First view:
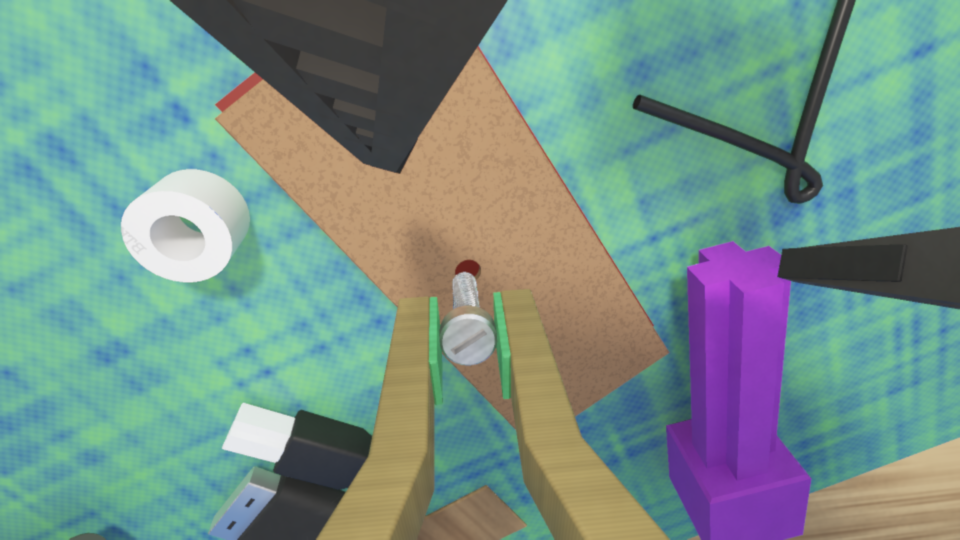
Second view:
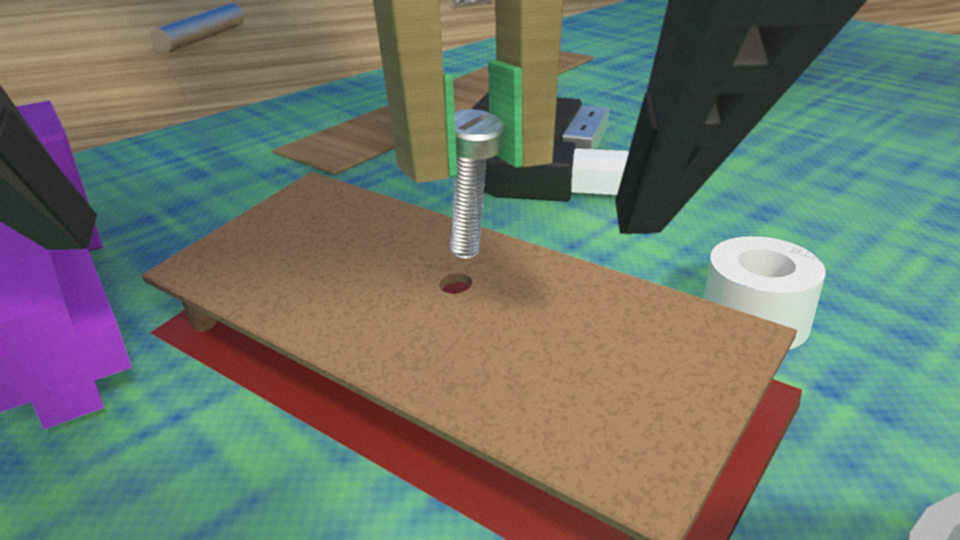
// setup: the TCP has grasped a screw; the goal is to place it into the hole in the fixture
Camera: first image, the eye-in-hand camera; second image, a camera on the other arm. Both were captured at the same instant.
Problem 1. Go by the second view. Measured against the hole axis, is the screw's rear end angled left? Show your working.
Tip at (464, 250)
20 mm back along its center line: (472, 146)
If it were straight, that would be at (451, 145)
The difference has a component of 19.7 px right
At about 6.47 px/mm, that's 19.7 / 6.47 = 3.0 mm
Its rear end leans asin(3.0 / 20) = 9° that way, so its tip points left
=> No

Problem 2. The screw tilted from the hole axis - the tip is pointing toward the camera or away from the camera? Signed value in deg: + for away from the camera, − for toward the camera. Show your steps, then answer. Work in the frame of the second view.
If it were straight, the screw would be seen about 55° from end-on
It's seen about 54° from end-on
Its rear end leans 55 - 54 = 1° toward the camera, so its tip points away from the camera
=> 1

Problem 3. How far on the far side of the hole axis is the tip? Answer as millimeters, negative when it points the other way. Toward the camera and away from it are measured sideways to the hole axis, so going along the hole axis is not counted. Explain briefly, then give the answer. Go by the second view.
The second view: tip at (464, 250), hole at (455, 283)
The first view: tip at (464, 282), hole at (468, 271)
Let g be the gap along the axis, d the offset away from the second view's camera, and s the offset to the right in the second view
s ≈ 2.3 mm
In the second view it looks 5.4 mm out along the axis: 0.8 g + 0.61 d - 0.01 s = 5.4
In the first view it looks -1.6 mm across the axis (right is positive): -0.54 d - 0.84 s = -1.6
Solving: g = 7.2 mm, d = -0.6 mm
=> -0.6

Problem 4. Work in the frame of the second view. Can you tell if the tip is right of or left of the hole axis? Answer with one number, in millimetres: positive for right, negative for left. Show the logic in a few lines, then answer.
Tip at (464, 250), hole at (455, 283)
Gap along the axis ≈ 7.2 mm
Pushed straight in, it lands at (468, 283)
Its miss has a component of 12.8 px right
Scale that way ≈ 5.66 px/mm
Offset = 12.8 / 5.66 = 2.3 mm
=> 2.3

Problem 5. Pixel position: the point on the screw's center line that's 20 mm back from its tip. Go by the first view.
(467, 329)

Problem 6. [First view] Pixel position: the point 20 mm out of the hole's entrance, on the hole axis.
(487, 318)

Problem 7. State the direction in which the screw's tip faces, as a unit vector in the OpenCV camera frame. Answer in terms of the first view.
[-0.07, -0.36, 0.93]

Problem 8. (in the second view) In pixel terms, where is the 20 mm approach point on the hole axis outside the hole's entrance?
(442, 185)

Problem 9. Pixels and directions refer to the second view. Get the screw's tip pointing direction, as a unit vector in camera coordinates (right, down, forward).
[-0.07, 0.79, 0.61]

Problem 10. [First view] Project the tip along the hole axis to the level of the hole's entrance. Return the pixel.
(458, 267)

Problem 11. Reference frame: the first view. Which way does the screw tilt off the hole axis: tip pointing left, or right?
Right

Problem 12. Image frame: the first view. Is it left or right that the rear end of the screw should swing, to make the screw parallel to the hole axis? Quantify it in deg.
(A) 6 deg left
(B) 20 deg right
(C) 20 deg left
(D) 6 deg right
D

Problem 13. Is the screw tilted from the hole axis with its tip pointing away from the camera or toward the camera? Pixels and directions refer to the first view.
Away
